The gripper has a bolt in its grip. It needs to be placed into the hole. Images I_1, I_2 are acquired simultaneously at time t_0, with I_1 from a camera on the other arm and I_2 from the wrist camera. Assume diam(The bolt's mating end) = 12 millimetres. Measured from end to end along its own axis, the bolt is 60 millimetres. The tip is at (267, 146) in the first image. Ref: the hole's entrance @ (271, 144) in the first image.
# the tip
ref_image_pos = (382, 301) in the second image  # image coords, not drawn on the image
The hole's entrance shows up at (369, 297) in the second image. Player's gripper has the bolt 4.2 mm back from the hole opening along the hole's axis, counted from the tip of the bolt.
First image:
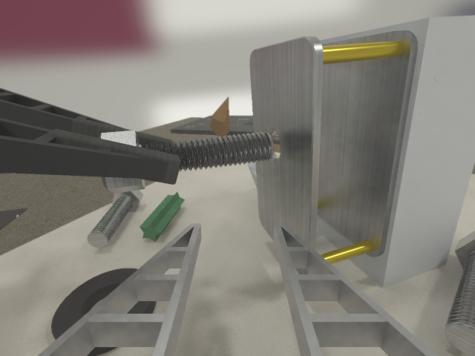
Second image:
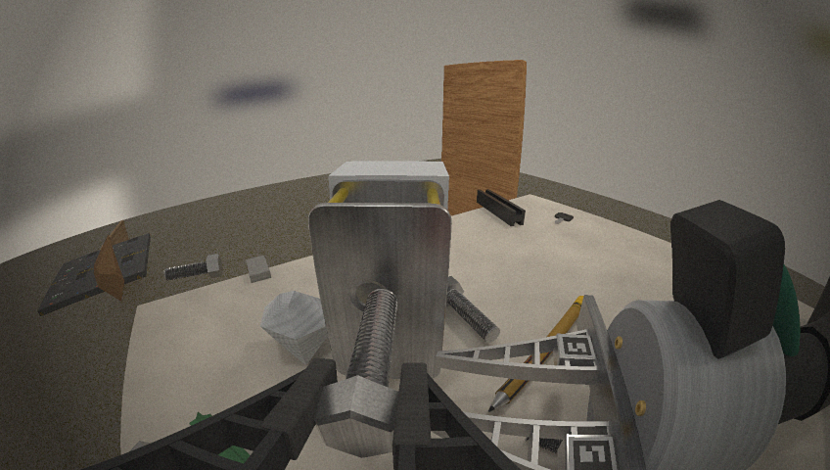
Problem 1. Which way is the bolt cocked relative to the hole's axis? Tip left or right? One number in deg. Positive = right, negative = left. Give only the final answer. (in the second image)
1.0
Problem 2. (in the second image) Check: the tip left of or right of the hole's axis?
right
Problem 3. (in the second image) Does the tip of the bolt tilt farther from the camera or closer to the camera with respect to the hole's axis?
farther
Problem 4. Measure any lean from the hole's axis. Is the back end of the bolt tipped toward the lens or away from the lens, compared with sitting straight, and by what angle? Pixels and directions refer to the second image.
Toward the lens, 3.2°
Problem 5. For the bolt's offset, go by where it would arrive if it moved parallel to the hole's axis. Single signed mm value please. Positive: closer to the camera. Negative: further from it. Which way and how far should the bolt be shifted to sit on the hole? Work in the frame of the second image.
-2.7
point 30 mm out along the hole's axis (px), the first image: (202, 157)
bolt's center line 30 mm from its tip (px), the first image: (193, 154)
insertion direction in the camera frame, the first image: [0.95, -0.19, 0.25]
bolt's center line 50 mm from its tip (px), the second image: (362, 406)
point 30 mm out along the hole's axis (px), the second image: (357, 351)
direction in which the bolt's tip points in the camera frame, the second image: [0.00, -0.34, 0.94]
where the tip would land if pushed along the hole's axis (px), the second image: (383, 294)
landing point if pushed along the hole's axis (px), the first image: (277, 144)
